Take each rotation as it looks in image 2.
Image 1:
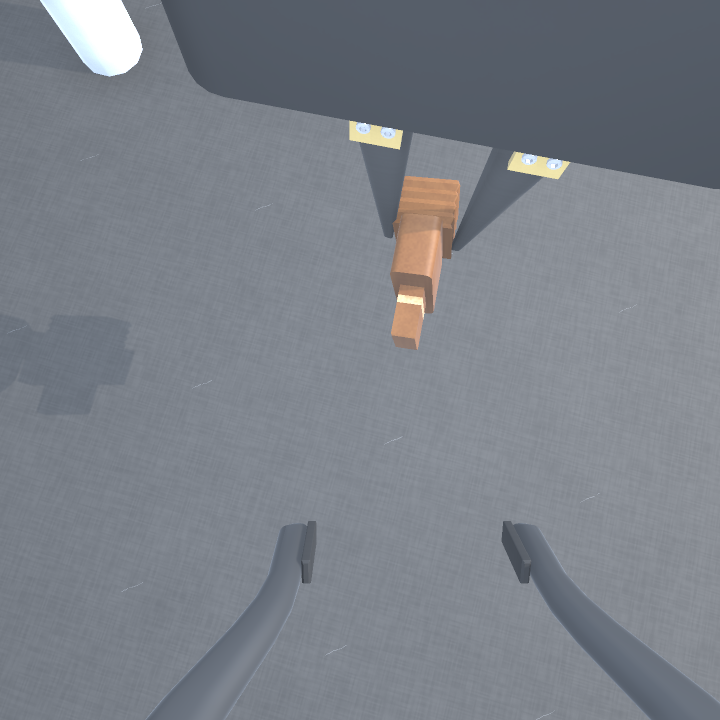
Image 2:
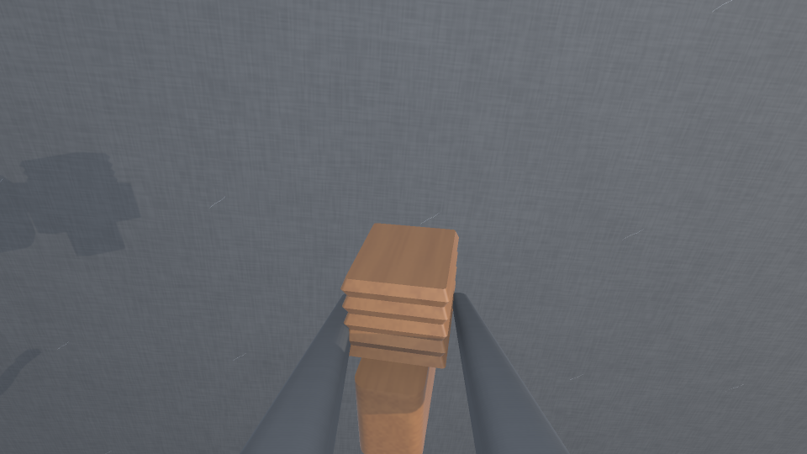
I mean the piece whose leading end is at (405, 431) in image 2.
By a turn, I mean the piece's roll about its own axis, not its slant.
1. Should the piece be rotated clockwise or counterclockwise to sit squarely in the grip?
Counterclockwise
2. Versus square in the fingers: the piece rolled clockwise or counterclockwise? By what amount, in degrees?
Clockwise, 10 degrees
